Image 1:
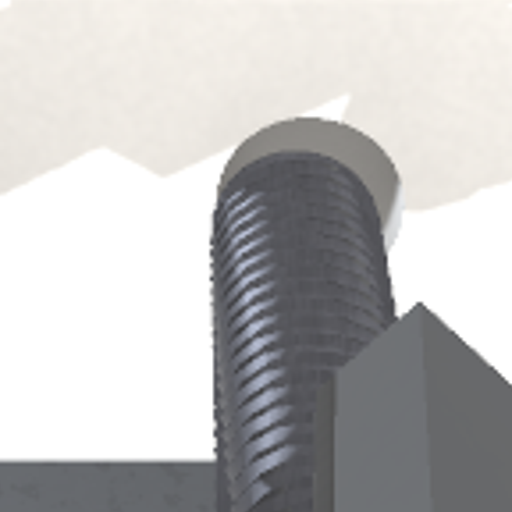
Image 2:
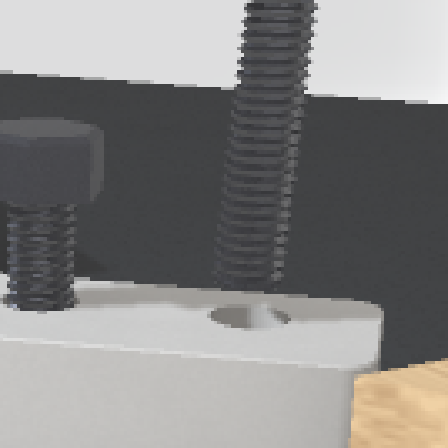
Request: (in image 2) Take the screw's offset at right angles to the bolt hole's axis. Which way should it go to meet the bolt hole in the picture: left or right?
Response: Right
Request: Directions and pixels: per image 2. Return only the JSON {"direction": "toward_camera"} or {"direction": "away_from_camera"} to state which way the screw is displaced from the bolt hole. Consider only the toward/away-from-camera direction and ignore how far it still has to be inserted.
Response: {"direction": "away_from_camera"}
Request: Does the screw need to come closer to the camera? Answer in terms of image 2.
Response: Yes.
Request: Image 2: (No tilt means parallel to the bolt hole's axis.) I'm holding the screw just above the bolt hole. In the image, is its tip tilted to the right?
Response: No
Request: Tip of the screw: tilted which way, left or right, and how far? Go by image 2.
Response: 3.4° to the left
